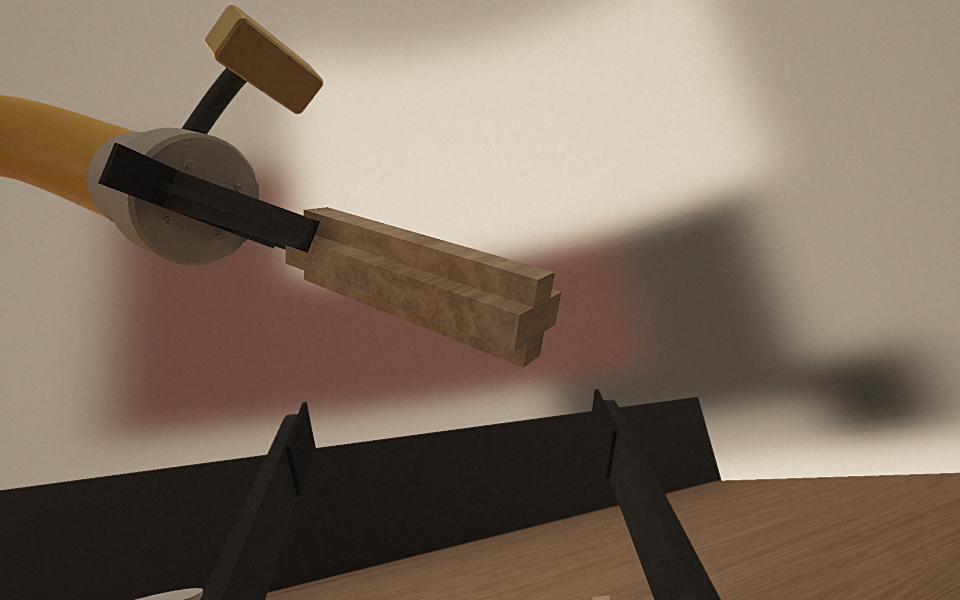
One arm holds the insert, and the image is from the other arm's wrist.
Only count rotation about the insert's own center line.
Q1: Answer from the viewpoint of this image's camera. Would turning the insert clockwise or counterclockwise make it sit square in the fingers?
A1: Clockwise
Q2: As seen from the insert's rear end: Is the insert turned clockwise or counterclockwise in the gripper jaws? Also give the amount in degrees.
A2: Clockwise, 27°
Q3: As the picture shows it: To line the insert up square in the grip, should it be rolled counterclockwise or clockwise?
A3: Clockwise
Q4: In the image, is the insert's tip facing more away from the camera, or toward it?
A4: Toward
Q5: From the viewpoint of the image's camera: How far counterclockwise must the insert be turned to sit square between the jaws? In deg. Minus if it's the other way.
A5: -27
